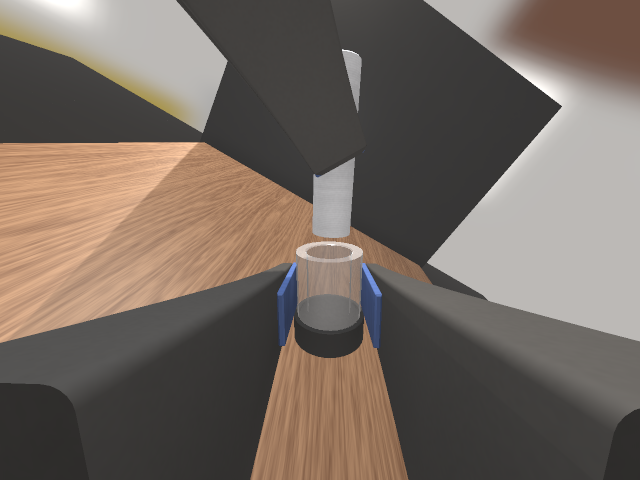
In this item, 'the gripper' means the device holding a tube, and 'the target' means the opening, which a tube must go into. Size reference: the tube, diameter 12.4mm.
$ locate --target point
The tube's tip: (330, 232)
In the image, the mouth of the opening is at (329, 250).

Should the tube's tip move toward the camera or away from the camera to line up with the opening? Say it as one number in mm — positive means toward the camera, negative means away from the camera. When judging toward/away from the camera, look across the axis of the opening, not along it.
-2.9
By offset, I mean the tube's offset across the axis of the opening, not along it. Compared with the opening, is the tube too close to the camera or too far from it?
Too close
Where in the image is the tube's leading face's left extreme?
(312, 231)
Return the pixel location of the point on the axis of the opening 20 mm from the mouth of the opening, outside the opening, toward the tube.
(329, 193)
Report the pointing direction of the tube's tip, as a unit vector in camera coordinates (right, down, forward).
[-0.03, 0.96, 0.28]
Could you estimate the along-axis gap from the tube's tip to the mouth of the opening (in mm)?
7.3 mm
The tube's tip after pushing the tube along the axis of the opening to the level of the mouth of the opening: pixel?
(330, 253)
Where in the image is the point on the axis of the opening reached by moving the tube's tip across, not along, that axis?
(329, 230)
